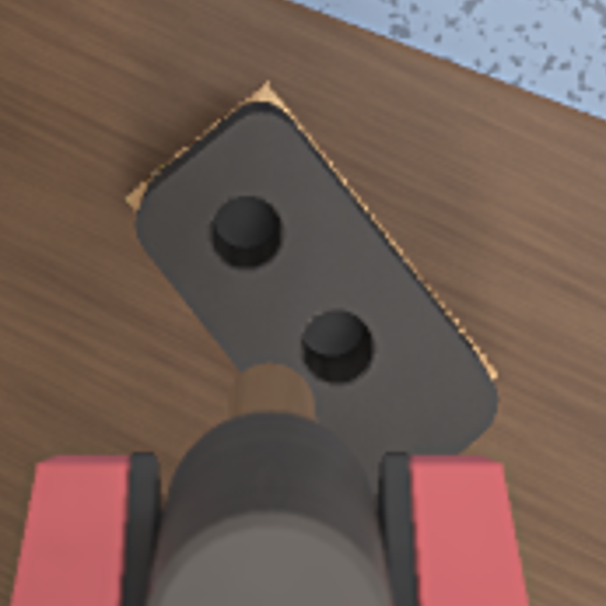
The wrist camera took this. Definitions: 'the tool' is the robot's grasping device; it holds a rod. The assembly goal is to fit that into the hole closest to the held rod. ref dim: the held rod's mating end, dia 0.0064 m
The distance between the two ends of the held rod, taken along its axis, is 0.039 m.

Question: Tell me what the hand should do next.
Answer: Move the rod 1.3 mm left and 1.1 mm down in the image. Then slide it straight in.
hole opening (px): (246, 232)
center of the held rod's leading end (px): (269, 409)
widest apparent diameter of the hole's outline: 73 px
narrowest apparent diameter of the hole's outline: 71 px
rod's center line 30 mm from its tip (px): (269, 572)
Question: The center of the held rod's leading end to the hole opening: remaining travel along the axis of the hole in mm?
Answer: Hard to tell when looking along the axis: probably 61 to 83 mm. A side view would settle it.
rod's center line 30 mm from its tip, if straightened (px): (279, 565)
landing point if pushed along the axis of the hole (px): (258, 222)
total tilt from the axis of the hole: 1.1°
